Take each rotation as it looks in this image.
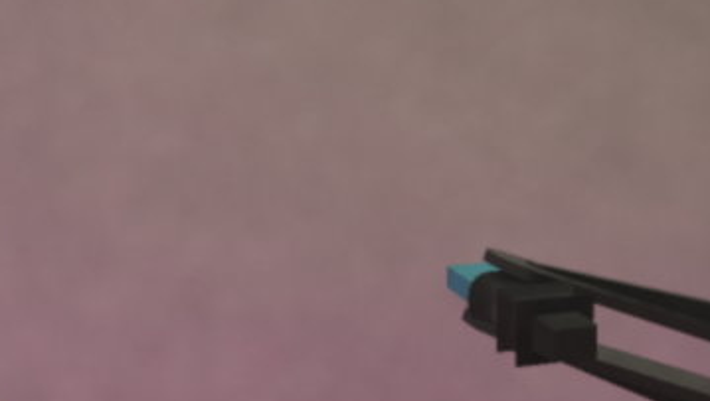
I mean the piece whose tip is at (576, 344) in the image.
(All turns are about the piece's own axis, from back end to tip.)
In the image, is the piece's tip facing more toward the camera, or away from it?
toward
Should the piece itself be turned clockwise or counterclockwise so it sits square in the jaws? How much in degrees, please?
clockwise, 22°
